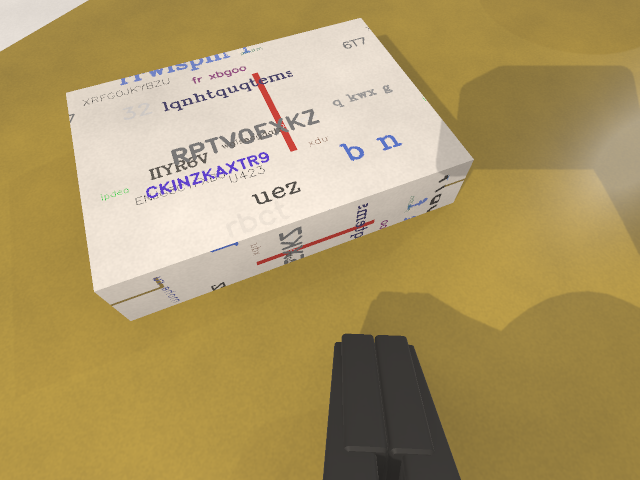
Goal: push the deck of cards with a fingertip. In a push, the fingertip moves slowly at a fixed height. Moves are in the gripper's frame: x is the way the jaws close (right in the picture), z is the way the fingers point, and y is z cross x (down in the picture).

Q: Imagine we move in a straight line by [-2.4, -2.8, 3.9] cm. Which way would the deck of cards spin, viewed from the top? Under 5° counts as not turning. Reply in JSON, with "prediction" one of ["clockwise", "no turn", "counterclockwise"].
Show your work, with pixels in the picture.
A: The push goes from [371, 367] to [283, 191].
In the picture, it goes mostly up.
The center of mass is at [261, 148].
The push's line passes through the center of mass.
Pushing up, through the center of mass, slides it with almost no turn.
Answer: {"prediction": "no turn"}
